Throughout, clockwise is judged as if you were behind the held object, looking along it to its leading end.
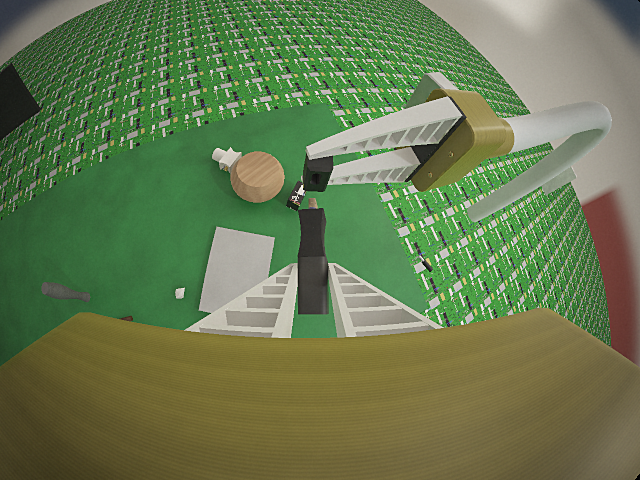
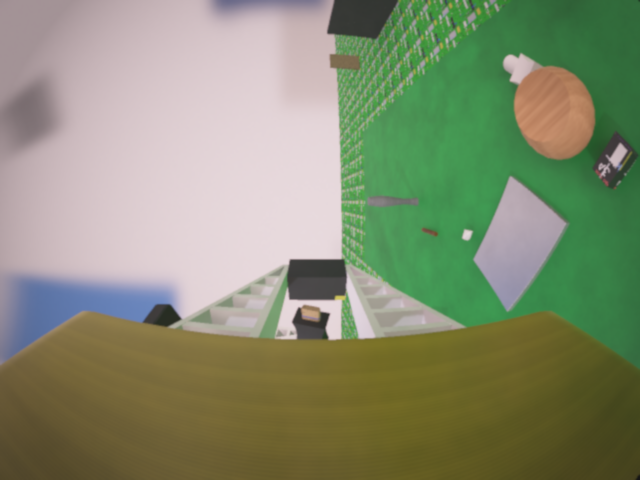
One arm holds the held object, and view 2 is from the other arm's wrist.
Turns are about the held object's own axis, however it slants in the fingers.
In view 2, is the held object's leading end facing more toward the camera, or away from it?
toward

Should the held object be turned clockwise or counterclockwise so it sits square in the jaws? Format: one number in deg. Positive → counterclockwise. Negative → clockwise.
-7
